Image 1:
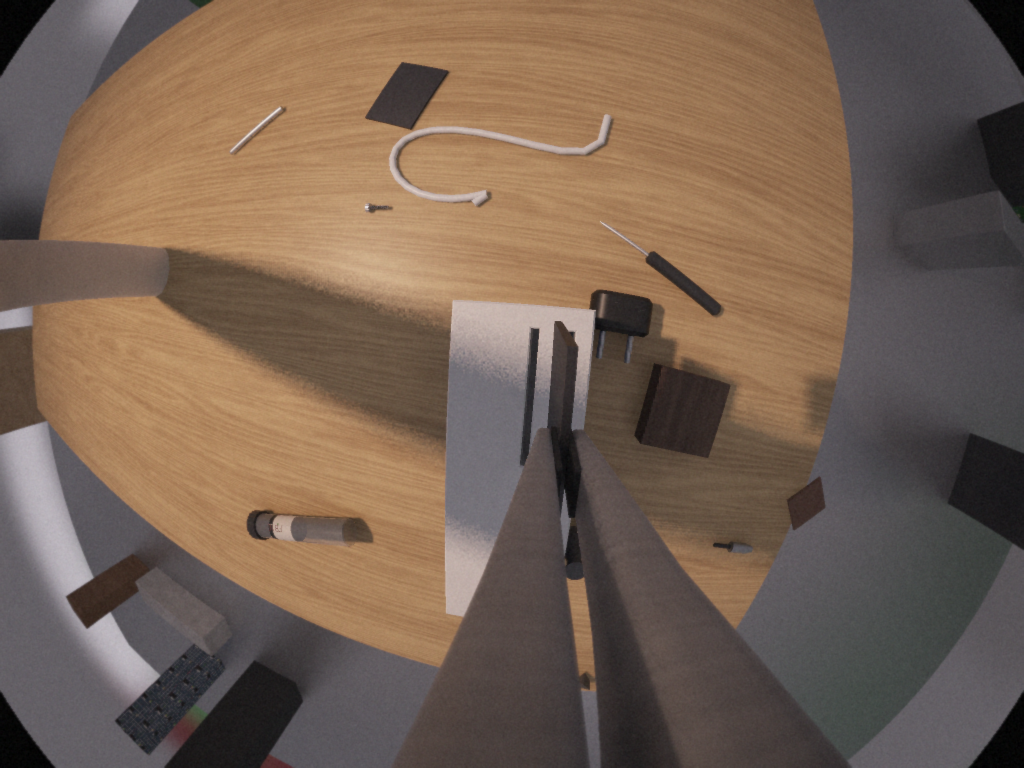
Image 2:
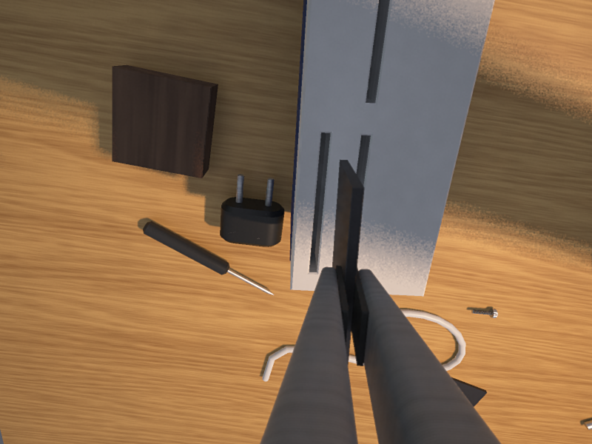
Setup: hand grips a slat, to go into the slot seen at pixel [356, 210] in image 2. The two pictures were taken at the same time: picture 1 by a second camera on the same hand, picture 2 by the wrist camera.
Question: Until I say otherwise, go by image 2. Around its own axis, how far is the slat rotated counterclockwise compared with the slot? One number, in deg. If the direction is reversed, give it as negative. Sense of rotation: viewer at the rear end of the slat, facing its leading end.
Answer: +1.5
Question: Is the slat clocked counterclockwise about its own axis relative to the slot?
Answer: yes
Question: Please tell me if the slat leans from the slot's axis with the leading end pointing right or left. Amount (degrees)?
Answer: right, 0.6°
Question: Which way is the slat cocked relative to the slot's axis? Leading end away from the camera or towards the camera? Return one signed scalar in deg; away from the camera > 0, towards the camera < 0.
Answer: +8.1
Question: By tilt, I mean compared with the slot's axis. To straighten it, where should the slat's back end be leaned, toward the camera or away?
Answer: It should be leaned away from the camera.
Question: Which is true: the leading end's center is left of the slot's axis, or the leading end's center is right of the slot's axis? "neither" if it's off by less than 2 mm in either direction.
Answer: left
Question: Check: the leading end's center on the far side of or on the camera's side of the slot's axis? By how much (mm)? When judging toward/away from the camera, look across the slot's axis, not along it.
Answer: far side, 0.6 mm
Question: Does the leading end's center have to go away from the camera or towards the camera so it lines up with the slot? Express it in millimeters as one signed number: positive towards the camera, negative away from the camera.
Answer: +0.6
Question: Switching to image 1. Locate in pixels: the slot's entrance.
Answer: (529,400)
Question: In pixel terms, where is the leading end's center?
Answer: (552,403)
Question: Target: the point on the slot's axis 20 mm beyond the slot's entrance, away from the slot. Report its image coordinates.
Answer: (526,410)
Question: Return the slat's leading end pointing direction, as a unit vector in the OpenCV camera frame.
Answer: [0.05, -0.29, 0.96]
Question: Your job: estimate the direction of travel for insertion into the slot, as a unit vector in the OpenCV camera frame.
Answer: [0.10, -0.16, 0.98]
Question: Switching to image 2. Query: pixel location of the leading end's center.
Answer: (337,244)
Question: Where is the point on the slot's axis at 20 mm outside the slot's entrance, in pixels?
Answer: (363,231)
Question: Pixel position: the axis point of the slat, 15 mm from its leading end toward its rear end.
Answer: (339,259)
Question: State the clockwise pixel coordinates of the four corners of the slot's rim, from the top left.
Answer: (361,135), (371,135), (351,274), (343,274)
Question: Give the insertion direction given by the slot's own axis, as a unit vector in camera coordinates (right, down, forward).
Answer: [0.00, -0.41, 0.91]
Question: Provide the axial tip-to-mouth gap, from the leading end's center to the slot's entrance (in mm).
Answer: 22.7 mm
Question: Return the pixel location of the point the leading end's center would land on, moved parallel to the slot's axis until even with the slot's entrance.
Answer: (331,219)
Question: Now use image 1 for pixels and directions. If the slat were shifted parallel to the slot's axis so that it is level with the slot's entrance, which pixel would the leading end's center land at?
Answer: (552,392)
